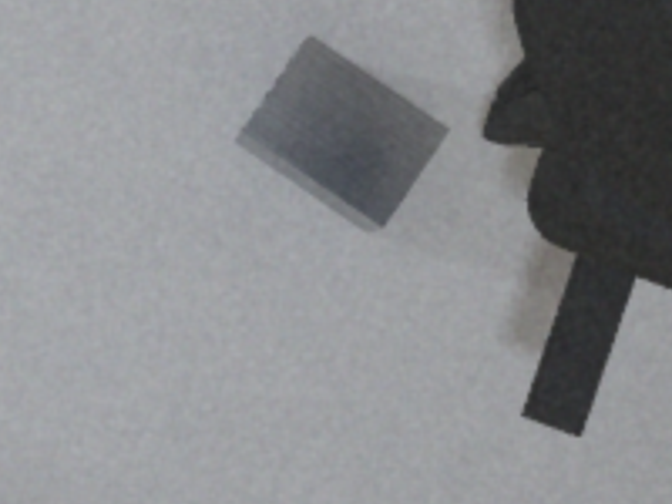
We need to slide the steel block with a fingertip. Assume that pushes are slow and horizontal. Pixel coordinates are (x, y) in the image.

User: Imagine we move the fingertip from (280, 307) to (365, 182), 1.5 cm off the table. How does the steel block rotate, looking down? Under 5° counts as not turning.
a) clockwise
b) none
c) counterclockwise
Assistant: c
